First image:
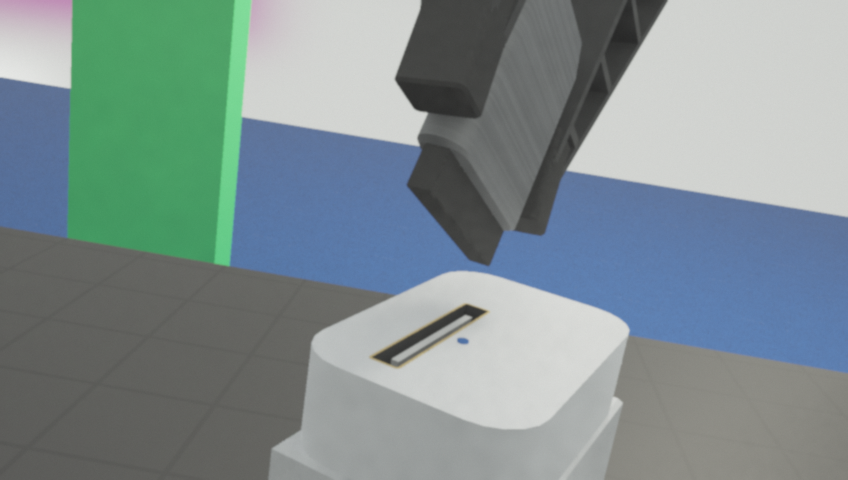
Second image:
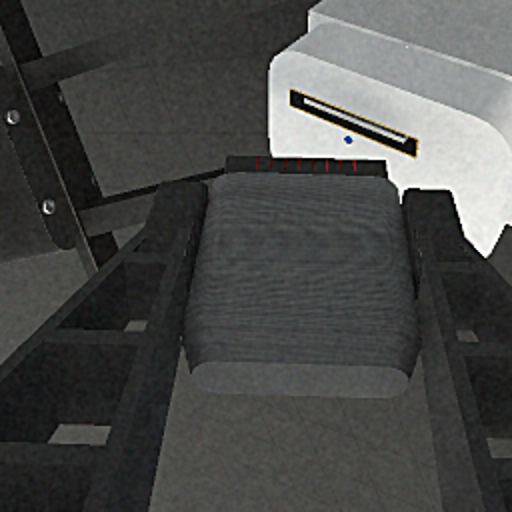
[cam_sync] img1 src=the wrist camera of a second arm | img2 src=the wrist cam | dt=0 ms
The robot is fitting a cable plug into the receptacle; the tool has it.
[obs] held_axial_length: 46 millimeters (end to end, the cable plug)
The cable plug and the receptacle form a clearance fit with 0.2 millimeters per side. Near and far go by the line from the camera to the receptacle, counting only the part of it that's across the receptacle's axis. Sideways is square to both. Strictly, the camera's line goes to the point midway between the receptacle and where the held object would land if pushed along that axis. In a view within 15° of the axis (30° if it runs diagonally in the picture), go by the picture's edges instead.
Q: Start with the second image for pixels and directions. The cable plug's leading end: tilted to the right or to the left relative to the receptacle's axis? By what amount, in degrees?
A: Left, 27°
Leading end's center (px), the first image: (451, 230)
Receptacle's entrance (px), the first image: (435, 332)
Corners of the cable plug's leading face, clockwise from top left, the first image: (405, 185), (431, 192), (489, 267), (468, 260)
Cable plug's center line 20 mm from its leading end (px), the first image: (497, 124)
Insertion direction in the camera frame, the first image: [-0.15, 0.95, 0.28]
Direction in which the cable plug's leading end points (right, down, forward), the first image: [-0.39, 0.90, -0.22]
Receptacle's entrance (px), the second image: (350, 121)
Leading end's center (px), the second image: (306, 165)
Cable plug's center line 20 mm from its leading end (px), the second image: (303, 240)
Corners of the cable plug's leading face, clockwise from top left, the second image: (226, 154), (386, 159), (384, 175), (227, 170)
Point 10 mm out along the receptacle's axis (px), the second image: (326, 144)
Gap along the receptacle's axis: 1.8 cm
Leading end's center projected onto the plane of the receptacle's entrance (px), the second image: (349, 121)
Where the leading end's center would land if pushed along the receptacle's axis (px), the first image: (434, 332)
